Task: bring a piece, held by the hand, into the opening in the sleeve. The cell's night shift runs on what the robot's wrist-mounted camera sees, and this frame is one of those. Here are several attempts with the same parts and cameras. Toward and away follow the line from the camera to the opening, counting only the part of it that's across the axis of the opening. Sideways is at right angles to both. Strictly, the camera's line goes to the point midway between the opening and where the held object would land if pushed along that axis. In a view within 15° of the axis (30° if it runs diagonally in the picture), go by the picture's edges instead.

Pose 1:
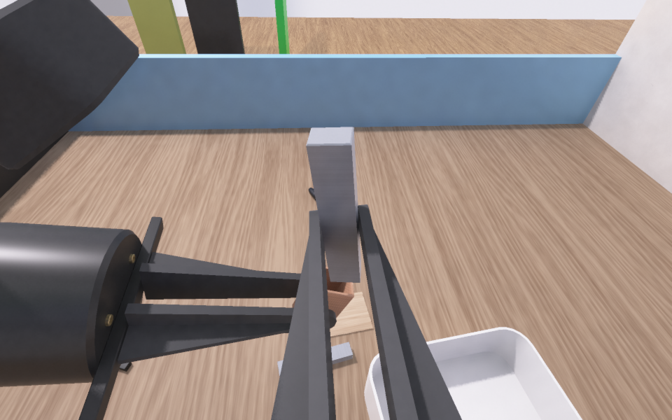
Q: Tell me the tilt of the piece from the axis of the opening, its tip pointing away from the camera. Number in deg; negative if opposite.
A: 18
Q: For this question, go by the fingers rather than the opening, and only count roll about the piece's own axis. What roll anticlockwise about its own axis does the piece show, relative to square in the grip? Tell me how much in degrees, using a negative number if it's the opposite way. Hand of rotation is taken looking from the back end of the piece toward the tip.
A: -10
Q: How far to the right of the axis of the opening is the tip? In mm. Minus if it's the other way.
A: 2.2
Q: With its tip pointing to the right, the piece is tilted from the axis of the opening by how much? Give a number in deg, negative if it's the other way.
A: 23
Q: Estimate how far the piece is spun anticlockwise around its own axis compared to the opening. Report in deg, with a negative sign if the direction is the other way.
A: -10
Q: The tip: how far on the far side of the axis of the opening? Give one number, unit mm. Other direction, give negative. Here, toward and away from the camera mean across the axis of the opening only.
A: -3.5
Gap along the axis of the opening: 12.7 mm

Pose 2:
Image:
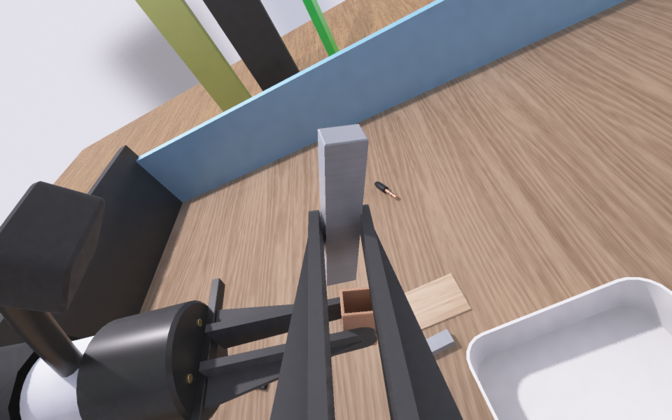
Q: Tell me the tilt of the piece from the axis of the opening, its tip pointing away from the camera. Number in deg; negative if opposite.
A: -1
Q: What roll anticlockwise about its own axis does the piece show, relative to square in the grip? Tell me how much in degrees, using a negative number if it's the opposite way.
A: 10
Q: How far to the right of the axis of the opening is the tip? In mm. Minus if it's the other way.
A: -10.3
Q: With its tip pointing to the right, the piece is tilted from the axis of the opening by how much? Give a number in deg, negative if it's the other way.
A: -3
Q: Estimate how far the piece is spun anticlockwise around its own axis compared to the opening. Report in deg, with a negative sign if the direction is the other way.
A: 10
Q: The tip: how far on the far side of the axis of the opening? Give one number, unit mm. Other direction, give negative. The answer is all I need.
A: 0.1
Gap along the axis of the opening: 26.1 mm

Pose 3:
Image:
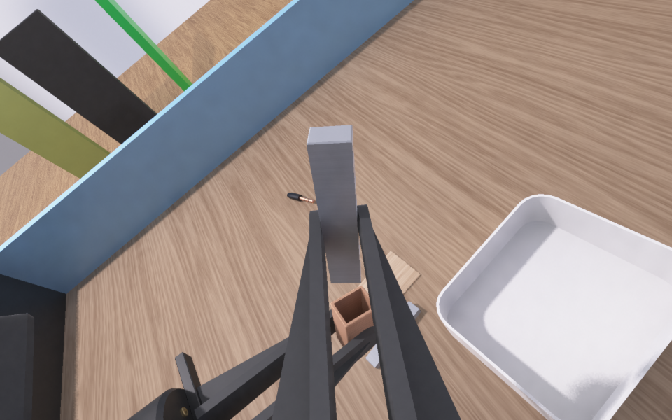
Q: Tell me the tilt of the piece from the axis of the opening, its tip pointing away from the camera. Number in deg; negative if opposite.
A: -1
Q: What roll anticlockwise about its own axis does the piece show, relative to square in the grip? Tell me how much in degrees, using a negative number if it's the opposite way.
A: -7
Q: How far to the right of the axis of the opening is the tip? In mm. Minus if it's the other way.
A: -2.4
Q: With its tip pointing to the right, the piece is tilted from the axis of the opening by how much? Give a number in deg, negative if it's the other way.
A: 0
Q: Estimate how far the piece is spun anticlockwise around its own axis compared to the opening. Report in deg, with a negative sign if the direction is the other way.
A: -33
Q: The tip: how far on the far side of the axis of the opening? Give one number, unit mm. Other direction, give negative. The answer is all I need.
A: 4.7
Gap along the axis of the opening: 22.5 mm

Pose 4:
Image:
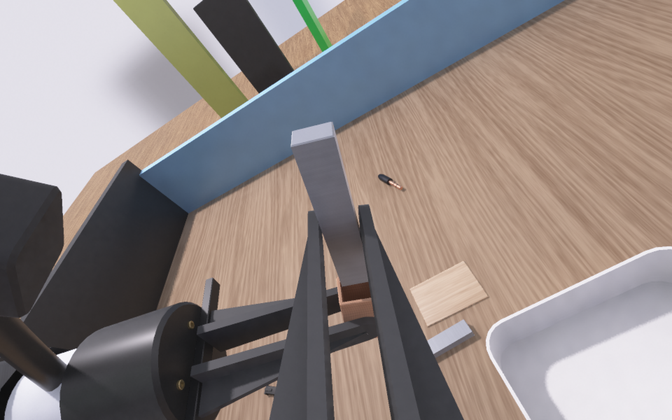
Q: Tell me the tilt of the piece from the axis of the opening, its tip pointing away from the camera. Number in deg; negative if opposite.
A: -3
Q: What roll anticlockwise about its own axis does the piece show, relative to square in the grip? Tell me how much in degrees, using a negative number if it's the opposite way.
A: 0
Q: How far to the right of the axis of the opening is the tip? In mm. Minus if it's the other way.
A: -0.2
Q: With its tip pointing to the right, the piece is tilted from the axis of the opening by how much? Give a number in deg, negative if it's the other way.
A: 5
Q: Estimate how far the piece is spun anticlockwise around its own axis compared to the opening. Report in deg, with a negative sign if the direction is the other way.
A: -2
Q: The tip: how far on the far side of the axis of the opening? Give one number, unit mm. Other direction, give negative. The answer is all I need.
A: 2.7
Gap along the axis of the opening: 6.8 mm

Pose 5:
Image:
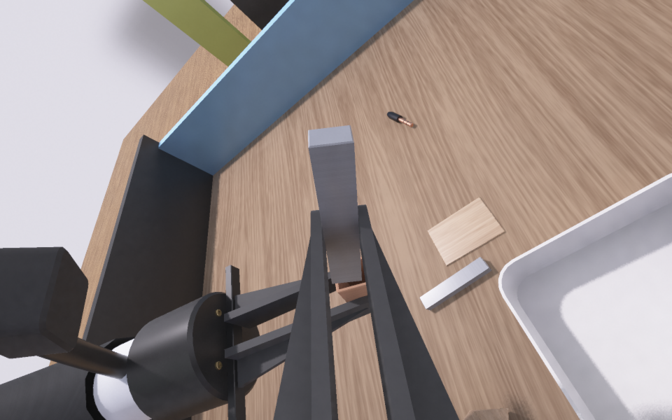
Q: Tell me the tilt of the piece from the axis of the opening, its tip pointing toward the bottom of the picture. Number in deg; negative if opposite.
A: 12
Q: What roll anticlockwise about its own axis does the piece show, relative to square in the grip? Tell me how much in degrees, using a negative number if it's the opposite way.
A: 0
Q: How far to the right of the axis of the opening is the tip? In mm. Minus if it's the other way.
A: -0.3
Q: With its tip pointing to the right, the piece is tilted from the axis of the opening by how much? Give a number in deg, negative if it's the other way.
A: -12
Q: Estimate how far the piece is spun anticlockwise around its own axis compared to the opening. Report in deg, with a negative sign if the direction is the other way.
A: -3
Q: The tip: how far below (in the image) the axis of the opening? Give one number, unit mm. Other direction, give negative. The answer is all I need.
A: 4.9
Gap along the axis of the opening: 12.6 mm
